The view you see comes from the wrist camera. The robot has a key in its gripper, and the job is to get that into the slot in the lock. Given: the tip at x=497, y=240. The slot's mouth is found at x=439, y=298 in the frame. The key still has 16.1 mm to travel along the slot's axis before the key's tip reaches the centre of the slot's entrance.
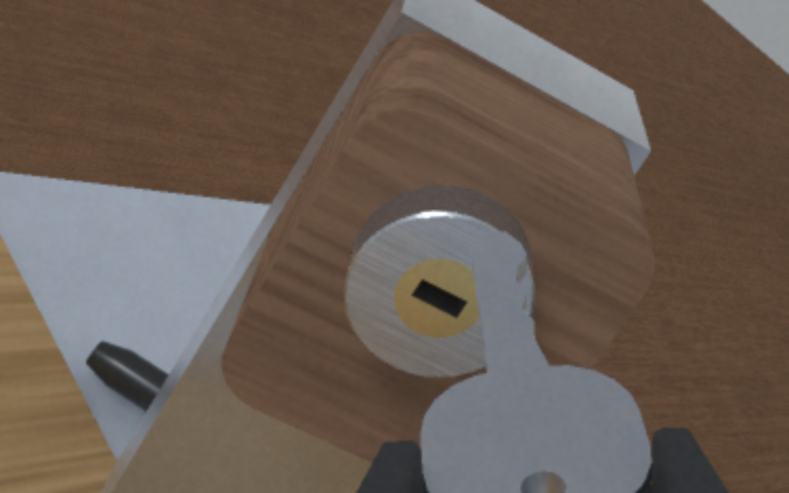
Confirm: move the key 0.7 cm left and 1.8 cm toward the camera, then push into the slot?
No. That move goes the wrong way. Swing the key's tail end 6° left and 3° toward the camera, pivoting on its tip. Roll it 33° clockwise, as seen from its tail end. Shift the key 0.7 cm left and 1.8 cm away from the camera. Then slide it straight in.
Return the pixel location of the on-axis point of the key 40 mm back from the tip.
x=538, y=473
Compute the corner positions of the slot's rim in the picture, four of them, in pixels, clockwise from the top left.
x=422, y=278, x=468, y=301, x=456, y=318, x=410, y=295
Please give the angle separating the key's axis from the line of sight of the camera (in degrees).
32°
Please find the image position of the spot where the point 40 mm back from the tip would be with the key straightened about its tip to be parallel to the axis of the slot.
x=495, y=458
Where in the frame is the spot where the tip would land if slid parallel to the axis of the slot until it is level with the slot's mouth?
x=497, y=182
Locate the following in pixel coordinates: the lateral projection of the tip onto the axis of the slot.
x=433, y=366
